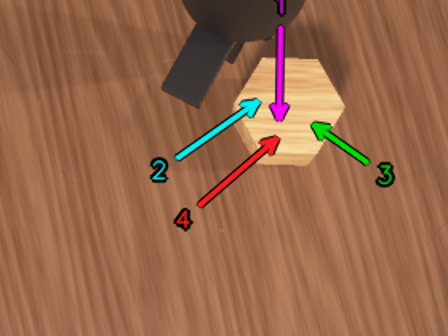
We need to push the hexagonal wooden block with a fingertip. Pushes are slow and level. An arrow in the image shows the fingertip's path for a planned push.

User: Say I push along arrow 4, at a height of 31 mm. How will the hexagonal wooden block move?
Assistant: It slides, and turns counterclockwise by about 10° (seen from above).
